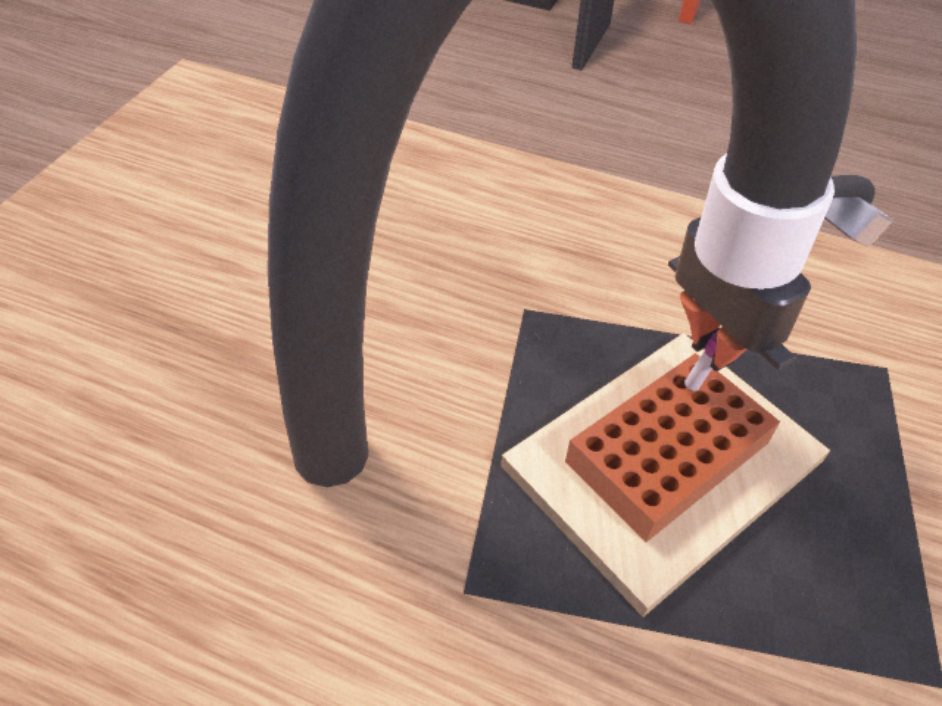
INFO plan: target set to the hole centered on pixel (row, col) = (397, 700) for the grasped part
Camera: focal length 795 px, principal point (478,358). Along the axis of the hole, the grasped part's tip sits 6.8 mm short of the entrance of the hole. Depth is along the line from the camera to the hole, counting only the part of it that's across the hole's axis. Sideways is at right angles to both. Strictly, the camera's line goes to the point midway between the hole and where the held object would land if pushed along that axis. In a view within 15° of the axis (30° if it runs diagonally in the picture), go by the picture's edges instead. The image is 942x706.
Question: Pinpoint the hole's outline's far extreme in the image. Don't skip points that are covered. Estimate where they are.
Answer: (702,391)

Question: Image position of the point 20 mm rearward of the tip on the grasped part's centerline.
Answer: (702,368)

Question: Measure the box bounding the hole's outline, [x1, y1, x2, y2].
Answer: [691, 390, 708, 404]

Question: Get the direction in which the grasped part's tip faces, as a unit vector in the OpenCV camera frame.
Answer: [-0.21, 0.65, 0.73]

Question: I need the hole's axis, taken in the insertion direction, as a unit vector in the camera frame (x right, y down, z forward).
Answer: [-0.03, 0.64, 0.77]

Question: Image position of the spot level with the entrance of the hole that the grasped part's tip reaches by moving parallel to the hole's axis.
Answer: (689,390)

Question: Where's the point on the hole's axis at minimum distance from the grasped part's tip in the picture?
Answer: (702,391)

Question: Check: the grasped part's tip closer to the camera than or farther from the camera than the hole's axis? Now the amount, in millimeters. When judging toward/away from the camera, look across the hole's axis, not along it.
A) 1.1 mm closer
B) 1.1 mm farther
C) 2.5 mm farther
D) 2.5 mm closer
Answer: C

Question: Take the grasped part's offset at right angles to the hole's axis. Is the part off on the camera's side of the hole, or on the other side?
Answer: the other side

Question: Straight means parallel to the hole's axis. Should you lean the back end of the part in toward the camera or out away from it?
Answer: toward

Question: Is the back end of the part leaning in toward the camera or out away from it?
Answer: away

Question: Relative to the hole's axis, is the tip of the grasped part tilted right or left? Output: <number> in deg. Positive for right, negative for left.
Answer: -8

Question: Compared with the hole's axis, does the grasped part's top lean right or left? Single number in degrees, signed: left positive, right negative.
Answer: -8

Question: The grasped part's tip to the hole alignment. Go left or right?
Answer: right
